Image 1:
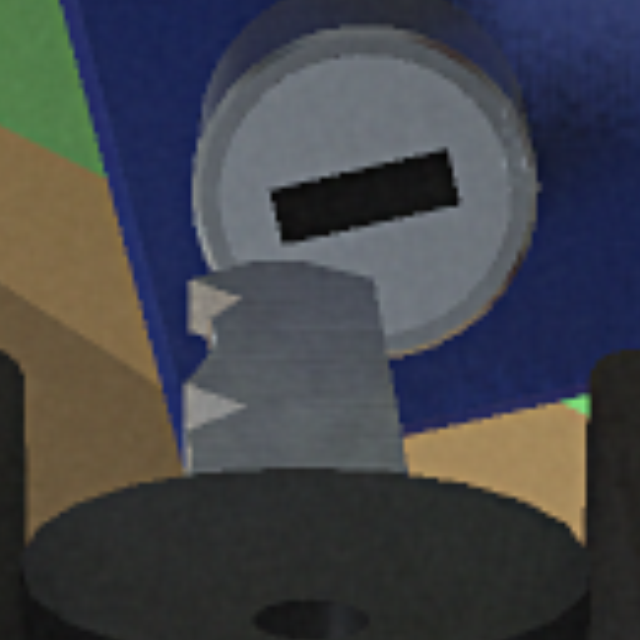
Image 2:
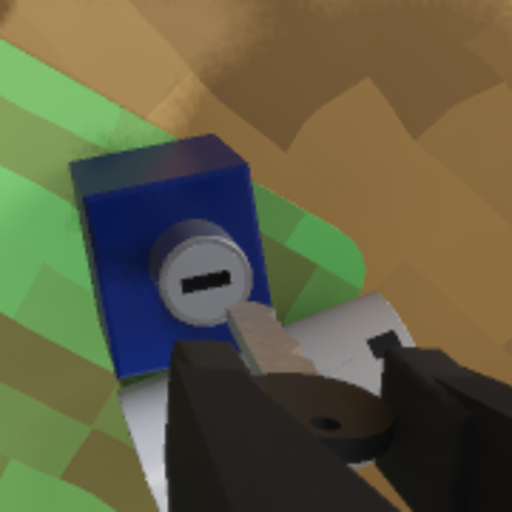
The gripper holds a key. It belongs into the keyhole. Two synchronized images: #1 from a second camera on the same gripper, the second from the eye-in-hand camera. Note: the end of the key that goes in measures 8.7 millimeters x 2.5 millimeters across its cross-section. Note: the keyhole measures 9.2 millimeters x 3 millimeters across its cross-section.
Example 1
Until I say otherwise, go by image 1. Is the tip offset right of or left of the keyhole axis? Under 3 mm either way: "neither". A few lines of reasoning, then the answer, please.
Tip at (277, 287), keyhole at (364, 197)
Gap along the axis ≈ 15.2 mm
Pushed straight in, it lands at (281, 202)
Its miss has a component of 83.0 px left
Scale that way ≈ 19.84 px/mm
Offset = 83.0 / 19.84 = 4.2 mm
=> left
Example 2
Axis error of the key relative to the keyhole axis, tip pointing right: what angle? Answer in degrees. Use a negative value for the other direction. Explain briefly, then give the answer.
Tip at (277, 287)
30 mm back along its center line: (296, 497)
If it were straight, that would be at (266, 502)
The difference has a component of 29.2 px right
At about 25.58 px/mm, that's 29.2 / 25.58 = 1.1 mm
Its rear end leans asin(1.1 / 30) = 2° that way, so its tip points left
=> -2
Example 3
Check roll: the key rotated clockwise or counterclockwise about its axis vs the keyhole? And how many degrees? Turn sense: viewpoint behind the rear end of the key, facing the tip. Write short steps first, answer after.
Across its tip, its midline runs from (249, 287) to (305, 286)
Matched to the keyhole, that would run from (250, 293) to (304, 280)
So it's rolled about 14° clockwise
=> clockwise, 14°
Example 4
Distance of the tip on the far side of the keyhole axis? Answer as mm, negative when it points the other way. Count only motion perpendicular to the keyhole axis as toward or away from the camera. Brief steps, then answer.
Image 1: tip at (277, 287), keyhole at (364, 197)
Image 2: tip at (248, 308), keyhole at (205, 281)
Let g be the gap along the axis, d the offset away from image 1's camera, and s the offset to the right in image 1
s ≈ -4.2 mm
In image 1 it looks 4.1 mm out along the axis: 0.26 g + 0.97 d + 0.04 s = 4.1
In image 2 it looks 7.6 mm out along the axis: 0.36 g - 0.75 d - 0.55 s = 7.6
Solving: g = 15.3 mm, d = 0.3 mm
=> 0.3
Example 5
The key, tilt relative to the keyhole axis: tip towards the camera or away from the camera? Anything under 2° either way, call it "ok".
ok
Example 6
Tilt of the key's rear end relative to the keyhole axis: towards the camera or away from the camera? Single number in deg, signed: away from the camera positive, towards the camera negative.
0
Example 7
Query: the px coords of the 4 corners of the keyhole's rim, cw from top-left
(269, 189), (447, 148), (460, 204), (283, 245)
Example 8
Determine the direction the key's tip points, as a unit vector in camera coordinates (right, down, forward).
[-0.01, -0.27, 0.96]
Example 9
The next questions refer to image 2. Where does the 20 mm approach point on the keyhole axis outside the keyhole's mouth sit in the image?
(230, 319)
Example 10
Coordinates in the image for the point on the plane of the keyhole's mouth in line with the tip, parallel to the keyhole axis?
(228, 281)
